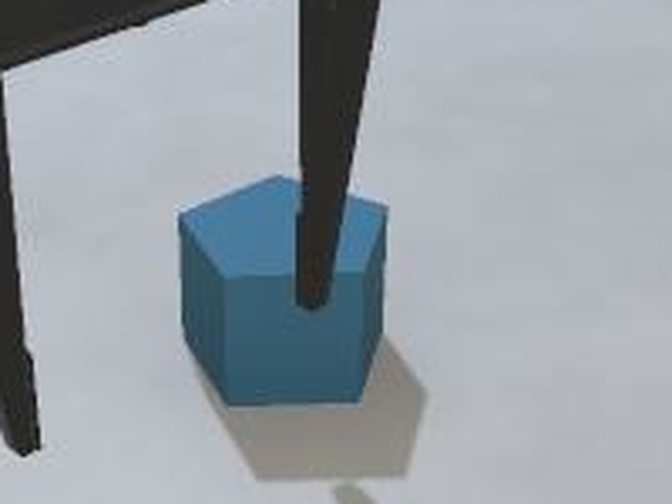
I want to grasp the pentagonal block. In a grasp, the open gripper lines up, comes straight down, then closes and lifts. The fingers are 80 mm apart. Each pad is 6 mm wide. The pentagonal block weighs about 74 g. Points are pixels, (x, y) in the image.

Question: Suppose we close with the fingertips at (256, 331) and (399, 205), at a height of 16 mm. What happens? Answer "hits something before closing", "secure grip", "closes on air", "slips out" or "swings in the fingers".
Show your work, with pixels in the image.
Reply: Way in: a finger hits the pentagonal block at (264, 255).
Answer: hits something before closing
